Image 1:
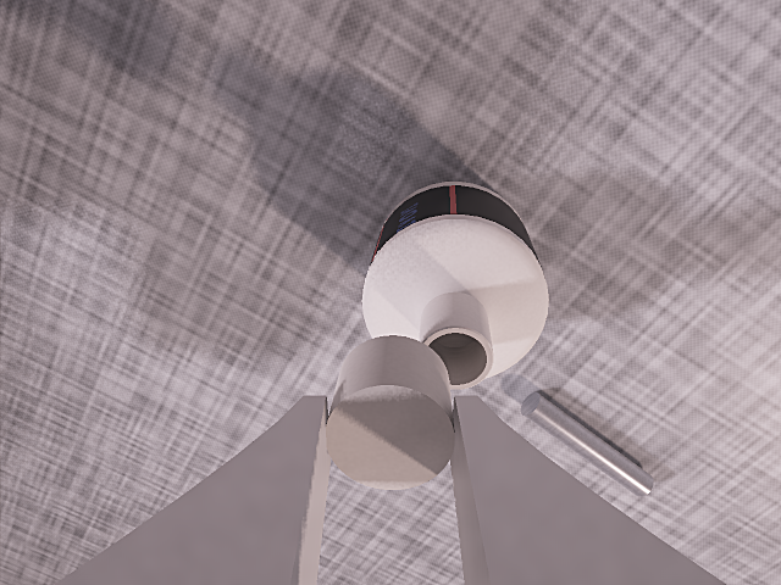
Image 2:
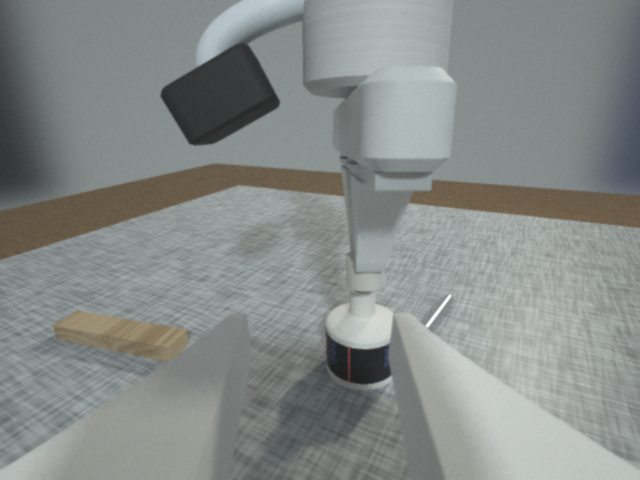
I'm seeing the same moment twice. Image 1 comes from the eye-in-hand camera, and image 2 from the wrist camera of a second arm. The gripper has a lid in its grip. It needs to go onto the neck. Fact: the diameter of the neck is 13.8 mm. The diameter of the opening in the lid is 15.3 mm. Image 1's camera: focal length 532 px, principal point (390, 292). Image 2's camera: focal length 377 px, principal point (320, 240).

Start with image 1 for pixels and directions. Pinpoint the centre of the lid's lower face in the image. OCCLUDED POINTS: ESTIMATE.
(393, 383)

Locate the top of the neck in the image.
(455, 359)

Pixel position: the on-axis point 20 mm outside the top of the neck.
(457, 434)

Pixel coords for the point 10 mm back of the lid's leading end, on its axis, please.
(391, 419)

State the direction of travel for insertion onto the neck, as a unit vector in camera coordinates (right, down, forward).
[0.09, -0.44, 0.89]

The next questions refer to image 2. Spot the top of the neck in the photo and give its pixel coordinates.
(362, 288)

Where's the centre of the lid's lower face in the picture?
(365, 283)

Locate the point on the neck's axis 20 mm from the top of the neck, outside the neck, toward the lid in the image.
(363, 253)

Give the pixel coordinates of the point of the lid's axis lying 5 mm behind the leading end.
(365, 274)

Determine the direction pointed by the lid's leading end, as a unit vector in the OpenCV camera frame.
[0.08, 0.95, 0.31]

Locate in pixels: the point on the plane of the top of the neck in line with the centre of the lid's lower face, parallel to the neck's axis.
(365, 298)

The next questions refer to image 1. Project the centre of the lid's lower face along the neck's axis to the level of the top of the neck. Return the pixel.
(397, 356)

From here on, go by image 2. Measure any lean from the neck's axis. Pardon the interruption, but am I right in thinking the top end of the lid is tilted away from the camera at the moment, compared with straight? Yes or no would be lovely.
Yes

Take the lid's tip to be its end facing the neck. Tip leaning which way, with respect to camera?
Toward the camera.

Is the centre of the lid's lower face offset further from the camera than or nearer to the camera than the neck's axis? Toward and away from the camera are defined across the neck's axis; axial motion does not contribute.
nearer

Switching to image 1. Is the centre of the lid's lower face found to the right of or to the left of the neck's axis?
left

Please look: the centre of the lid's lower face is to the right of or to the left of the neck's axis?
left
